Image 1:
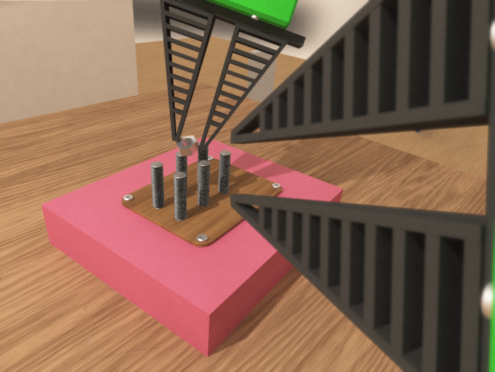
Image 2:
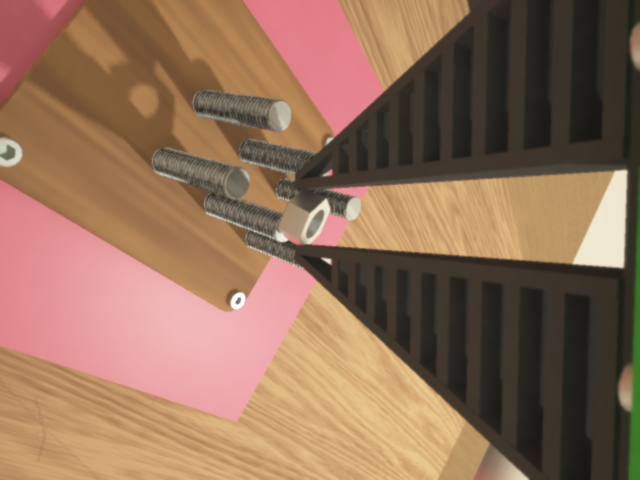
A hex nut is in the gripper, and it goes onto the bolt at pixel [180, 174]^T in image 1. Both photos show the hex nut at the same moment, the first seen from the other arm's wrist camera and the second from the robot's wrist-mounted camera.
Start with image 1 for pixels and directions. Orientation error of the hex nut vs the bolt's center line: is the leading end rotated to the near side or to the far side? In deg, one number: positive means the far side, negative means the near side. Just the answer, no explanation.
14
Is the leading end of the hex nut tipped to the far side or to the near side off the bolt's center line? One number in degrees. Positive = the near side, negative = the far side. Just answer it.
-14
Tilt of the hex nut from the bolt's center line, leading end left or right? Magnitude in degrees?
Right, 17 degrees
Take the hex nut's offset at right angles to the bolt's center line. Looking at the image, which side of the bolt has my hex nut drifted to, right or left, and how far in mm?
Right, 6 mm
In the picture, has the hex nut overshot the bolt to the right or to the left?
It has overshot to the right.
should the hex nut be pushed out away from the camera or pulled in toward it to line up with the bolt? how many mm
pulled in toward the camera, 30 mm
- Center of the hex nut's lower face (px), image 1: [189, 149]
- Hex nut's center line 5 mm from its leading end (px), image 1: [187, 144]
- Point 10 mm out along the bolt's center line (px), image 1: [180, 159]
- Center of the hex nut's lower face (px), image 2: [293, 212]
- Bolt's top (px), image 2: [353, 208]
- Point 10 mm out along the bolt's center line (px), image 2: [379, 216]
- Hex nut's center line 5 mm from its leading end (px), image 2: [309, 221]
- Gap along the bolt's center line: 3 mm
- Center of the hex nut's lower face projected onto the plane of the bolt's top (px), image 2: [286, 210]
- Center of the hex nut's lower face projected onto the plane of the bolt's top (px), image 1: [189, 153]
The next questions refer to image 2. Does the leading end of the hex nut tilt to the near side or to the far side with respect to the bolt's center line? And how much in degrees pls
Near side, 19 degrees
